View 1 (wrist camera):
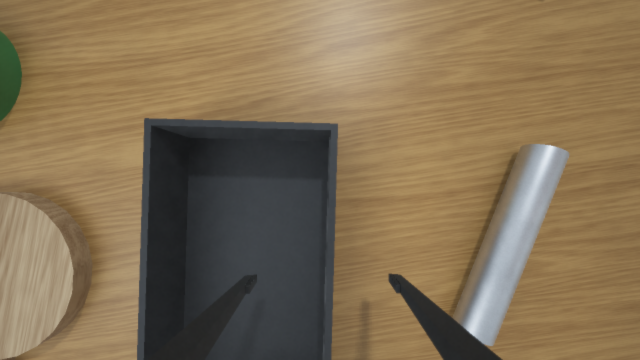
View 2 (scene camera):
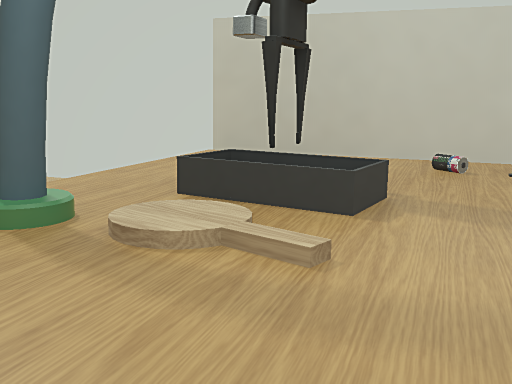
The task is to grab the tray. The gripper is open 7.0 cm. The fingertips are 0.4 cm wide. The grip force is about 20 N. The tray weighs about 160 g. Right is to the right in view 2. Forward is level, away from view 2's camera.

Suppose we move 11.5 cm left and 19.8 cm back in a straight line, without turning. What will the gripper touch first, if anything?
Nothing
